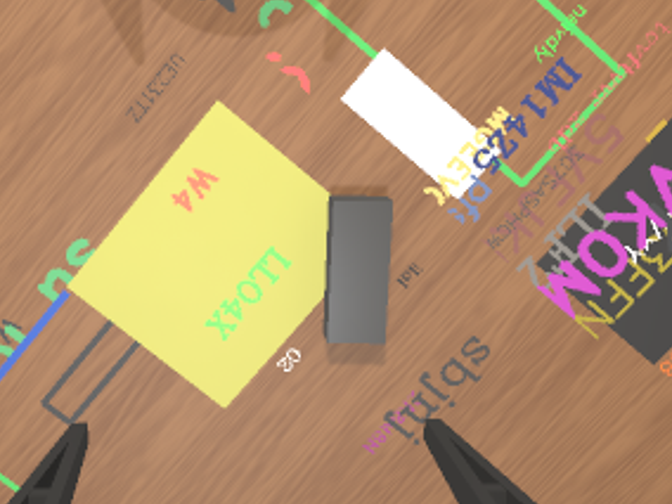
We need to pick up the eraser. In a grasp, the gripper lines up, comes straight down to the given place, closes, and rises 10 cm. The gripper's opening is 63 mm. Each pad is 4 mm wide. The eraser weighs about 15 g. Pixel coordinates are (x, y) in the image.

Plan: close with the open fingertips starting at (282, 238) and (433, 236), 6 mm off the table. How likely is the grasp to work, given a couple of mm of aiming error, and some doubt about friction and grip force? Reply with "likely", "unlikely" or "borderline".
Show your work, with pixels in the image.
Way in: clear.
The fingers overlap it by 8 mm from their tips.
Width at the pads: 23 mm
Once gripped, the pads press on it head-on.
Weight: about 15 g
Center of mass: (356, 269), 14 mm horizontally from the middle of where it's gripped
The pads can hold that.
Answer: likely
